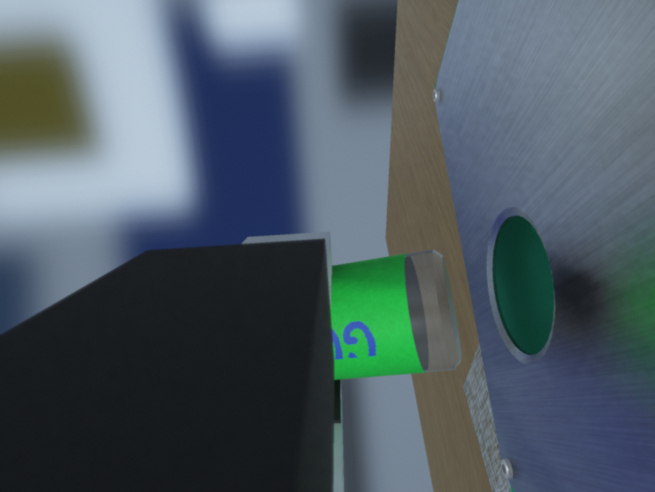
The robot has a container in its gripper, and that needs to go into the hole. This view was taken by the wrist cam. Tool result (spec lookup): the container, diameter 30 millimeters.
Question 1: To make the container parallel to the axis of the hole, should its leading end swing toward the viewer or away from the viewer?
Away
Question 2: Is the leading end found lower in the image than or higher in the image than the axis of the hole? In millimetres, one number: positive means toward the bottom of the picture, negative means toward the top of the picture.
4.4
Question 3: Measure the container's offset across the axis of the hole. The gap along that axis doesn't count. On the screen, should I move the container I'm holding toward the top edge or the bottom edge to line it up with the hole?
top
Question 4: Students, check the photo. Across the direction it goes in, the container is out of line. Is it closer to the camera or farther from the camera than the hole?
Farther
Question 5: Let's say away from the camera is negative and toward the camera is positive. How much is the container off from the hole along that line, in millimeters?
-5.1 mm
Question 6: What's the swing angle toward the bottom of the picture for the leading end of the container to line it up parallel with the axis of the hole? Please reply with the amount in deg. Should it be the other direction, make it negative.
4
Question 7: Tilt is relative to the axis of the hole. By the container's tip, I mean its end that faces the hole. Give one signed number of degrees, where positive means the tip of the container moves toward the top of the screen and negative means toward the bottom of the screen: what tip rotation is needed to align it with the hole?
-4
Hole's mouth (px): [514, 284]
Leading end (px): [452, 307]
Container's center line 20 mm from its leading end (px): [374, 316]
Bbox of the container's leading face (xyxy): [442, 255, 461, 360]
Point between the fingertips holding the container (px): [297, 319]
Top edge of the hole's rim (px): [506, 217]
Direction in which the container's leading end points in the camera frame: [0.94, -0.17, -0.30]
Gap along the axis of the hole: 14.0 mm
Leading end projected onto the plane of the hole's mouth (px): [508, 303]
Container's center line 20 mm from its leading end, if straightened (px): [371, 312]
